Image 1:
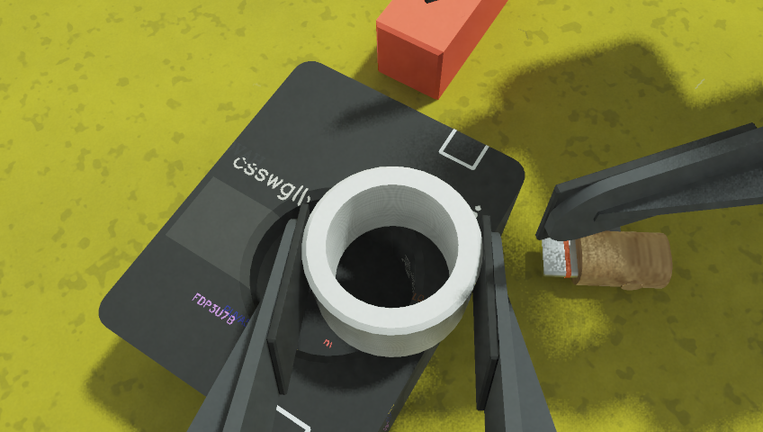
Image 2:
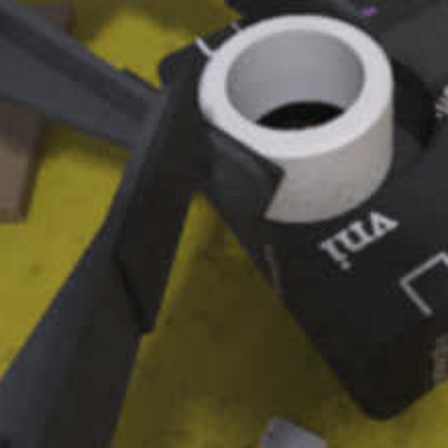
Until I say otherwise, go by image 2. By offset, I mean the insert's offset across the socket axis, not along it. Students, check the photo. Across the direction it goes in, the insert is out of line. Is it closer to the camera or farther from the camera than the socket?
Closer
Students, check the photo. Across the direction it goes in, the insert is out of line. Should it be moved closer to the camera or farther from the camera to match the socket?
Farther
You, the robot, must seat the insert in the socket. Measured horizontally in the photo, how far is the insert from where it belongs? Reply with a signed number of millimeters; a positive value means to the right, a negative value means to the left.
-9.7 mm
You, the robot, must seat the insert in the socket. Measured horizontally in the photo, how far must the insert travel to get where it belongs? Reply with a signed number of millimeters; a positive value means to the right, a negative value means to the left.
+9.7 mm
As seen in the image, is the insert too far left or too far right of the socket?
Too far left
